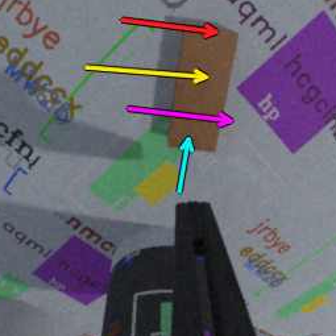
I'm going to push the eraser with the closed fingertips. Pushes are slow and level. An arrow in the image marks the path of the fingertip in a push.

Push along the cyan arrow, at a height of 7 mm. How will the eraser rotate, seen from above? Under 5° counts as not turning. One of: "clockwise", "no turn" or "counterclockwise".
no turn
